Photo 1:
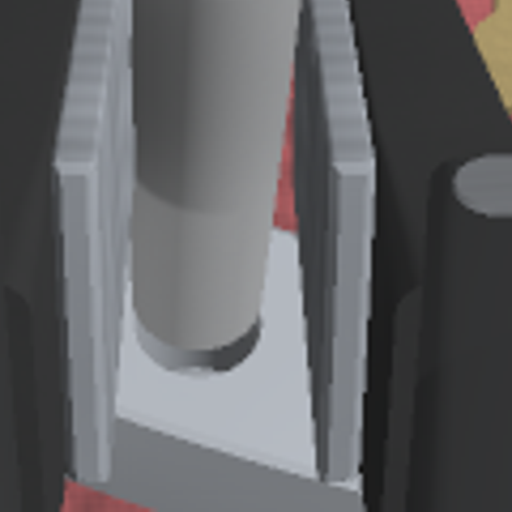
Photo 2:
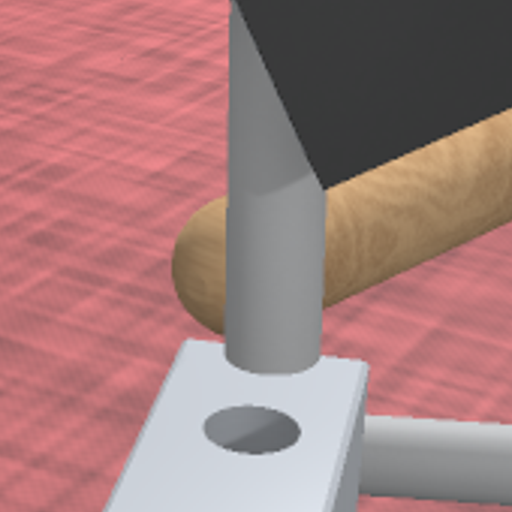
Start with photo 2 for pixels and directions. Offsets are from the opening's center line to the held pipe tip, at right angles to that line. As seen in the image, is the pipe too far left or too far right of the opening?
Too far right

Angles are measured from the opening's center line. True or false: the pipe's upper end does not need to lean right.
false

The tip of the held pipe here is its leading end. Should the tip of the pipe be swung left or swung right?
It should be swung left.

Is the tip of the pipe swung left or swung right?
It's swung right.
